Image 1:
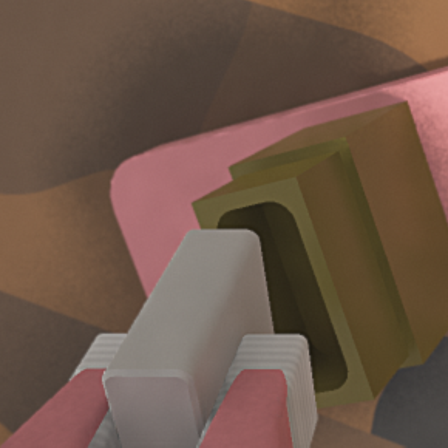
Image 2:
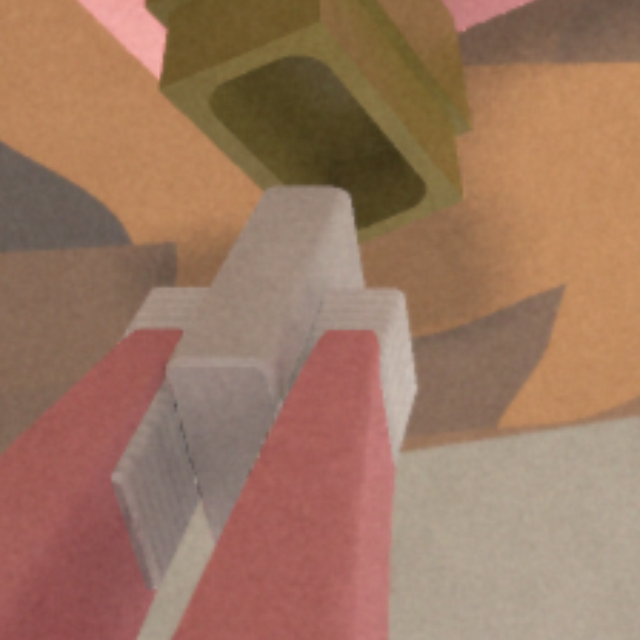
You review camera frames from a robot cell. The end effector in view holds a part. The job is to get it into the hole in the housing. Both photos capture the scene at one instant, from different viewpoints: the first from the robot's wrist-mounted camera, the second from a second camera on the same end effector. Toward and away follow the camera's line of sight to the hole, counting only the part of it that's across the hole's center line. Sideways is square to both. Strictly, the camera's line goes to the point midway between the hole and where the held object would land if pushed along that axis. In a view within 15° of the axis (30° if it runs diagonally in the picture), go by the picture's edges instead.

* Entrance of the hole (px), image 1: [282, 301]
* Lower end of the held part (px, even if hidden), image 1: [236, 307]
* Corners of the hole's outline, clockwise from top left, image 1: [210, 215], [287, 196], [354, 387], [278, 399]
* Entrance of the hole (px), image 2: [325, 150]
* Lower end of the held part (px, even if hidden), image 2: [322, 278]
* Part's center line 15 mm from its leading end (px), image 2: [279, 378]
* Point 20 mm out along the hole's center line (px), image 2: [328, 285]
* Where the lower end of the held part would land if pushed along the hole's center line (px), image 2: [321, 185]
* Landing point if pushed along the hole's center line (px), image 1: [290, 265]
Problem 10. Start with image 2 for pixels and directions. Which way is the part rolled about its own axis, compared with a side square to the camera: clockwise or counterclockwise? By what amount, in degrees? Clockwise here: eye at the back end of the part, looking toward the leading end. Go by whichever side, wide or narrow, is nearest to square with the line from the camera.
25 degrees counterclockwise
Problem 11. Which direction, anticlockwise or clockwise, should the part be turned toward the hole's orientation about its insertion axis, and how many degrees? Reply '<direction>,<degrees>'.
anticlockwise,20
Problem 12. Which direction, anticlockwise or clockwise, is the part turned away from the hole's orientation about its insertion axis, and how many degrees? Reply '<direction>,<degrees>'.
clockwise,20
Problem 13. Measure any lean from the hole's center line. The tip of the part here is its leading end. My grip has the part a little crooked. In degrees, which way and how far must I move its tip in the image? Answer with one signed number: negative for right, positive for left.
17°
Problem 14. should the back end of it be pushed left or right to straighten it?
right
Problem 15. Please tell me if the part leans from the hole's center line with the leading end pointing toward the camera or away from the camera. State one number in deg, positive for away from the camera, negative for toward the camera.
11
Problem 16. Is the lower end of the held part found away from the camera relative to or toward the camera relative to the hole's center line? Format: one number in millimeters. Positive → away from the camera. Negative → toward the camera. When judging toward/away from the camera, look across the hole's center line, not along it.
6.4
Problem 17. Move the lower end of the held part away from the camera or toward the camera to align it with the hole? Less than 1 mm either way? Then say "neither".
Toward
